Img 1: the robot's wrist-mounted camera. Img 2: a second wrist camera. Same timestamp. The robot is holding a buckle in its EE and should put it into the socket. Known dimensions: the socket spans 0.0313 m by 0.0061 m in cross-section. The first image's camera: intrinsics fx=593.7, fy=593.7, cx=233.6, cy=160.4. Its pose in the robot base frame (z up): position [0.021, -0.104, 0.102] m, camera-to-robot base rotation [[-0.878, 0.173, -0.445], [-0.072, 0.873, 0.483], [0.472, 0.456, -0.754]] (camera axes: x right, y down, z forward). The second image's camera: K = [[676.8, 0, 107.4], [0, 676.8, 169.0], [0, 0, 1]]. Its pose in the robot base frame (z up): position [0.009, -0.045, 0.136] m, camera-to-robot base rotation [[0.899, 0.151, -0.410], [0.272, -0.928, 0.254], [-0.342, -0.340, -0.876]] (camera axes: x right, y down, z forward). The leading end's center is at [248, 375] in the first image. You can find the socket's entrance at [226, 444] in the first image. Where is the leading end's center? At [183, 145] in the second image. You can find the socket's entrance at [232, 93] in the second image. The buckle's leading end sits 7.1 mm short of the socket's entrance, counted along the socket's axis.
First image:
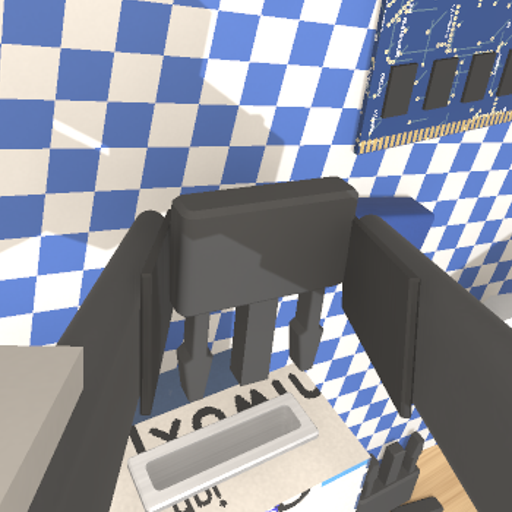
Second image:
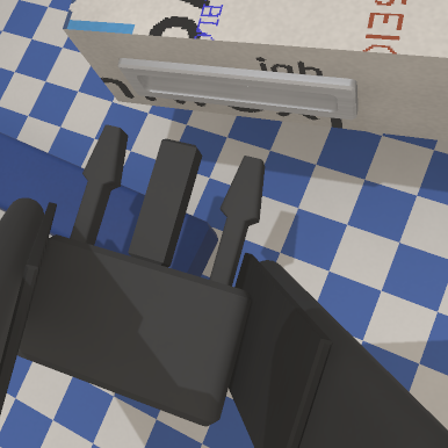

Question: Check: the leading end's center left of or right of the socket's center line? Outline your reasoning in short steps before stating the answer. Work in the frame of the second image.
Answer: Leading end at [183, 145], socket at [232, 93]
Gap along the axis ≈ 7.1 mm
Pushed straight in, it lands at [193, 107]
Its miss has a component of 34.8 px left
Scale that way ≈ 6.19 px/mm
Offset = 34.8 / 6.19 = 5.6 mm
So: left
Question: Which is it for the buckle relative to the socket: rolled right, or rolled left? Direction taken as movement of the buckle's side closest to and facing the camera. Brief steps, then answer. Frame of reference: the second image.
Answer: Across its leading end, its midline runs from [109, 128] to [264, 163]
Matched to the socket, that would run from [110, 130] to [263, 161]
So it's rolled about 4° right
So: right
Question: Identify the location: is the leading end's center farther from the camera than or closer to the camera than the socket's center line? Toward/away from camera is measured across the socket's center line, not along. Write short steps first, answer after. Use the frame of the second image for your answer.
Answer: The second image: leading end at [183, 145], socket at [232, 93]
The first image: leading end at [248, 375], socket at [226, 444]
Let g be the gap along the axis, d the offset away from the second image's camera, and s the offset to the right in the second image
s ≈ -5.6 mm
In the second image it looks 10.2 mm out along the axis: 0.92 g + 0.4 d + 0.01 s = 10.2
In the first image it looks 12.8 mm out along the axis: 0.58 g + 0.78 d - 0.21 s = 12.8
Solving: g = 6.9 mm, d = 9.8 mm
So: farther
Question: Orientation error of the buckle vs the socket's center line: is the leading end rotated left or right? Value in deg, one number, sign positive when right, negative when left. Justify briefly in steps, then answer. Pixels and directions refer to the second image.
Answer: Leading end at [183, 145]
30 mm back along its center line: [131, 320]
If it were straight, that would be at [136, 321]
The difference has a component of 5.7 px left
At about 6.33 px/mm, that's 5.7 / 6.33 = 0.9 mm
Its rear end leans asin(0.9 / 30) = 2° that way, so its leading end points right
So: 2
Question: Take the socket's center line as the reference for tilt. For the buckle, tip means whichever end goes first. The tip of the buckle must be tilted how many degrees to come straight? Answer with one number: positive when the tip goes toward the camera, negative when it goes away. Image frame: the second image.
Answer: -6°
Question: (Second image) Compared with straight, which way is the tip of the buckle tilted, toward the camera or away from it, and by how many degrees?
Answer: Toward the camera, 6°
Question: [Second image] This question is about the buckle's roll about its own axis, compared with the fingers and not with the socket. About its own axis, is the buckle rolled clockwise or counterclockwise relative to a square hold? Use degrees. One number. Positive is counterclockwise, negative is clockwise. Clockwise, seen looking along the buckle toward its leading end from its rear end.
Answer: 24
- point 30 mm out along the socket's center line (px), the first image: [238, 328]
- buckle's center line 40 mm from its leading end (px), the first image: [269, 197]
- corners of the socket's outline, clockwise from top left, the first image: [143, 463], [286, 403], [303, 426], [155, 492]
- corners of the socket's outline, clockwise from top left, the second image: [134, 74], [336, 95], [338, 112], [145, 91]
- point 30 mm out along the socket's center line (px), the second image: [186, 280]
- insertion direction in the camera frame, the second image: [0.27, -0.93, 0.25]
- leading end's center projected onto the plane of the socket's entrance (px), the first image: [245, 399]
